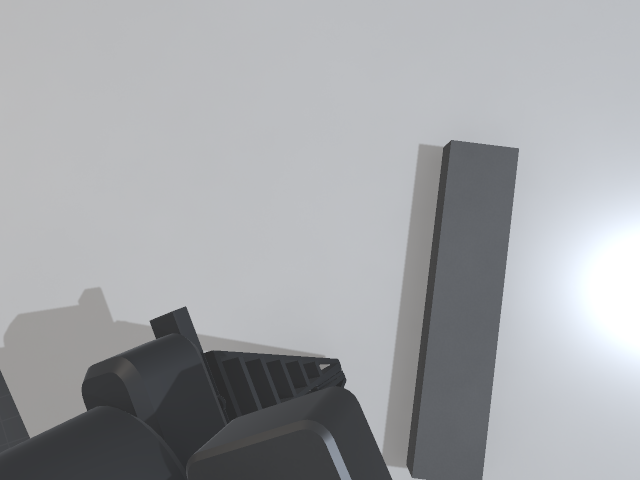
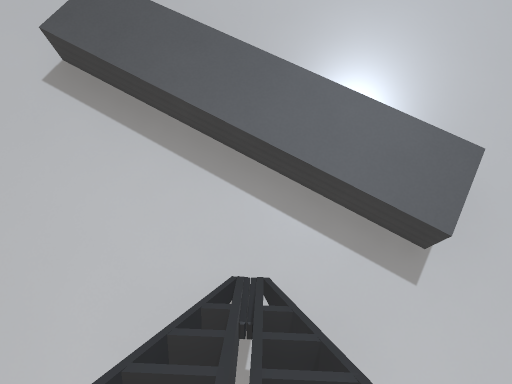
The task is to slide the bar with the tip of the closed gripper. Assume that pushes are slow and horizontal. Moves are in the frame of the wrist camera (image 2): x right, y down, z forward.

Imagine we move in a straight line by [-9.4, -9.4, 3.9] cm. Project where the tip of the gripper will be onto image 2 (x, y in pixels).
[11, 15]

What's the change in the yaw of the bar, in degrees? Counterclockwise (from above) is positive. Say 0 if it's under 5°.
0
